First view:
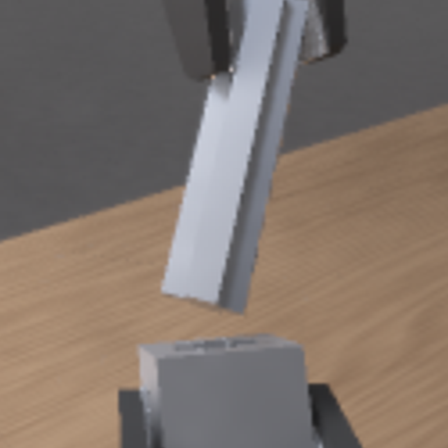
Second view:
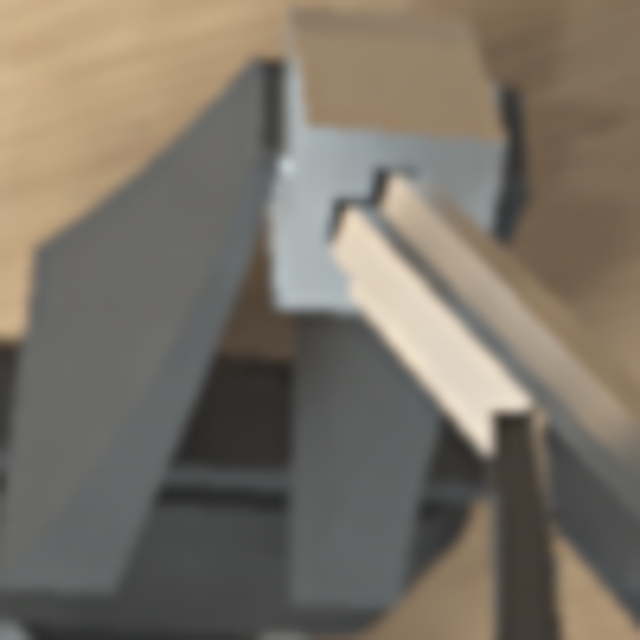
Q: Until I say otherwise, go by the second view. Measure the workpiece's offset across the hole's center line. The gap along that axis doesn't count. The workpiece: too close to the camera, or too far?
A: Too close
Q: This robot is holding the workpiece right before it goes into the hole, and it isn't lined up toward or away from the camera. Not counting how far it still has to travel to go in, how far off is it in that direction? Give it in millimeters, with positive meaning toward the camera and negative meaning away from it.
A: +2.3 mm
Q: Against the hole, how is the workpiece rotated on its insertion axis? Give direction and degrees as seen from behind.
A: Clockwise 15°
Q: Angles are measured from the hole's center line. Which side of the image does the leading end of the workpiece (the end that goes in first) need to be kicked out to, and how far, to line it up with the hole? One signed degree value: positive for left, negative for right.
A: -21°
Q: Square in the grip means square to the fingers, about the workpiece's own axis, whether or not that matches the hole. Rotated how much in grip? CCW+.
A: -25°
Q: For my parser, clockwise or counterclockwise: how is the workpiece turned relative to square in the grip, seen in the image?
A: clockwise
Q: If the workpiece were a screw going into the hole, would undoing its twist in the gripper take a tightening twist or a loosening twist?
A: It would take a loosening twist of 25 degrees.
